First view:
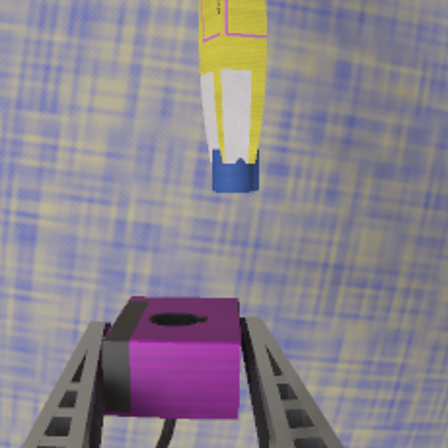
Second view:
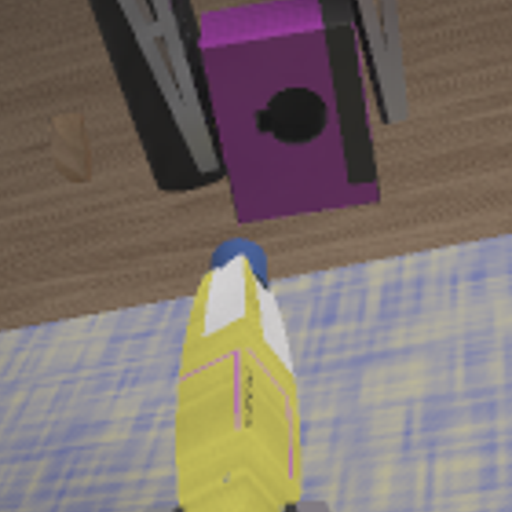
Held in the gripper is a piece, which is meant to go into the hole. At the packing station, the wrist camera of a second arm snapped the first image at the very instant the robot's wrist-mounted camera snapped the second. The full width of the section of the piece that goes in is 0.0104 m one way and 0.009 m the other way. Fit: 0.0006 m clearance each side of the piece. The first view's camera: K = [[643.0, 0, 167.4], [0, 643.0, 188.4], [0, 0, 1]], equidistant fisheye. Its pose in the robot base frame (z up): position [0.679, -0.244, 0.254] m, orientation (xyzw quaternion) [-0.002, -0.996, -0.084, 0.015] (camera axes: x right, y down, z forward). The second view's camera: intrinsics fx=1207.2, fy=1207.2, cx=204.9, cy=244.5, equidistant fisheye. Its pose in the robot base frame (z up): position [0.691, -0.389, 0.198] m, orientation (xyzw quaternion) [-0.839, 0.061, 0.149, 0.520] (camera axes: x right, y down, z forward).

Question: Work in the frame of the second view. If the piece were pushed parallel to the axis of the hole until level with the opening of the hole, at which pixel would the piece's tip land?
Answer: x=238, y=181

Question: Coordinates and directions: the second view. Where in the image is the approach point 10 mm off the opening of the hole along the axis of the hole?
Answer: x=298, y=143

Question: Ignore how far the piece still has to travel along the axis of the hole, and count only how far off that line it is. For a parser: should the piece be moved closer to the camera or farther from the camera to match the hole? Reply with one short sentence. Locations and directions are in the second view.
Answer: It should be moved closer to the camera.

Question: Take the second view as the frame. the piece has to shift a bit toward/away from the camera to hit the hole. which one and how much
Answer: toward, 12.2 mm

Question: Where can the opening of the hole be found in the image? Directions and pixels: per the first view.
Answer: x=174, y=318

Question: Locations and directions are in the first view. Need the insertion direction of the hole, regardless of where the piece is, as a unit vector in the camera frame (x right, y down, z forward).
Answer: [0.01, 1.00, 0.07]

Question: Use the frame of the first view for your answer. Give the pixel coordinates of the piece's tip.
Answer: x=232, y=191

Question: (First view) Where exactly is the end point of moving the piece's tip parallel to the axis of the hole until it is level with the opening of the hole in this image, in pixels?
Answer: x=231, y=306

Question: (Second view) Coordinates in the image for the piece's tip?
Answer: x=238, y=261

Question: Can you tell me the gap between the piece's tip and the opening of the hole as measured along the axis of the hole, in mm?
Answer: 26.1

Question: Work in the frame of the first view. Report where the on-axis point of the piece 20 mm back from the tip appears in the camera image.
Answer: x=232, y=100

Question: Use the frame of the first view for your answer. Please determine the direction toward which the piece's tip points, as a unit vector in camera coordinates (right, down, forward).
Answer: [0.00, 1.00, 0.07]

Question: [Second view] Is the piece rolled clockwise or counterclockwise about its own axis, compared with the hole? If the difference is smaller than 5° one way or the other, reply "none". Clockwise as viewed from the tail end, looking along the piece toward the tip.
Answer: Counterclockwise

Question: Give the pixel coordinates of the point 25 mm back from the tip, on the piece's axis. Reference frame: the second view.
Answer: x=239, y=357

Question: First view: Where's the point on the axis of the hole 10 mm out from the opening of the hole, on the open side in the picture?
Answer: x=174, y=272

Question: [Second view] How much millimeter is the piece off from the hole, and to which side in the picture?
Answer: 10.5 mm to the left

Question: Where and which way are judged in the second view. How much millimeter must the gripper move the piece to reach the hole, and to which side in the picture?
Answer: 10.5 mm to the right

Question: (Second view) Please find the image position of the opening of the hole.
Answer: x=295, y=116
